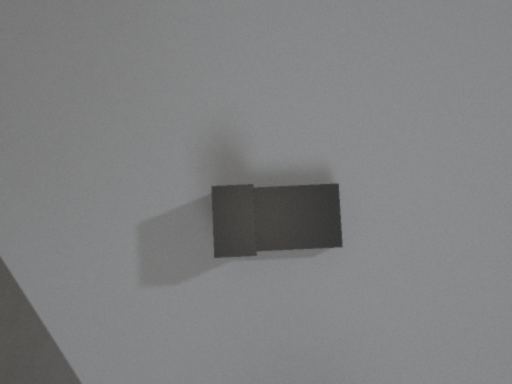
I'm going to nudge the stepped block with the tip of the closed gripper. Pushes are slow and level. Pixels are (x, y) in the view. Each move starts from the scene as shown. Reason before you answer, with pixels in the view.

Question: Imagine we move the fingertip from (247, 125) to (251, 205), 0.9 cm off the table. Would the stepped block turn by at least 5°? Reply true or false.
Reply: Center of mass: (262, 218)
Looking along the push, its line passes 0.7 cm right of the center of mass.
Pushing on the right turns it counterclockwise.
Answer: true

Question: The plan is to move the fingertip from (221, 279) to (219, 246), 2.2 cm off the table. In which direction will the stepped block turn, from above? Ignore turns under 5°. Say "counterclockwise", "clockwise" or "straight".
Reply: Center of mass: (262, 218)
Looking along the push, its line passes 3.0 cm left of the center of mass.
Pushing on the left turns it clockwise.
Answer: clockwise
